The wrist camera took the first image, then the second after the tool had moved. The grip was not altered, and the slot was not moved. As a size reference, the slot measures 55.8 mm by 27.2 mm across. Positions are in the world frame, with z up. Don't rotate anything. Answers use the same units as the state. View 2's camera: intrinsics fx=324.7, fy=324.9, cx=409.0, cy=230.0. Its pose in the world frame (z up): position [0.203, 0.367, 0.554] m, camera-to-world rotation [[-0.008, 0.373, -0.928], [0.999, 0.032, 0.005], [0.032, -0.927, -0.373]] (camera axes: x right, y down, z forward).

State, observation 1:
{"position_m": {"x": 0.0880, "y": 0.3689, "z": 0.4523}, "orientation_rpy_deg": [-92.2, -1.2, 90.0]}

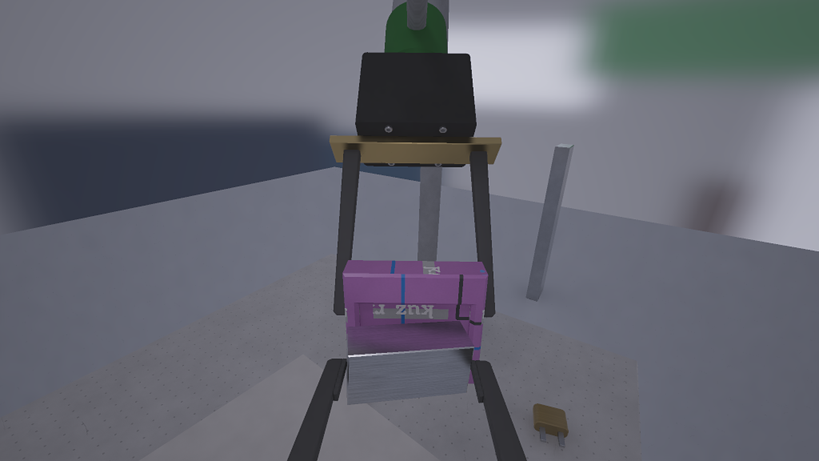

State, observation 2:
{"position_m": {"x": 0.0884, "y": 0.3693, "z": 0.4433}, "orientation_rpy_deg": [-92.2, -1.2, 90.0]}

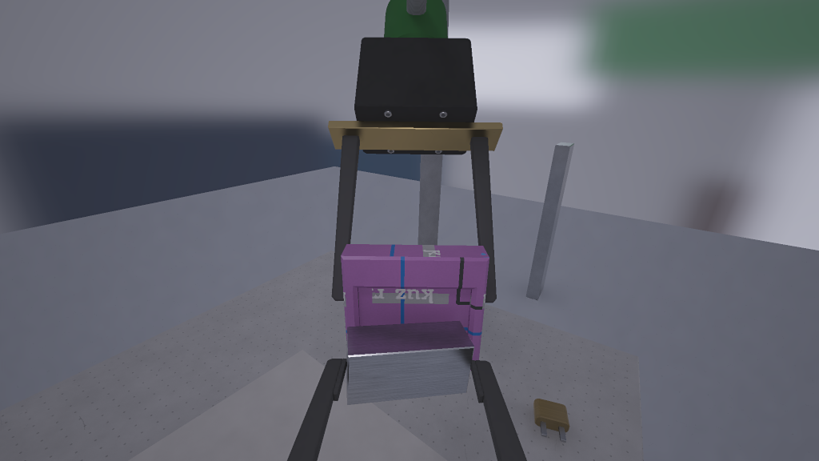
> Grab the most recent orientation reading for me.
[-92.2, -1.2, 90.0]

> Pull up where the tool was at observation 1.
{"x": 0.0880, "y": 0.3689, "z": 0.4523}

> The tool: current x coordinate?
0.0884 m
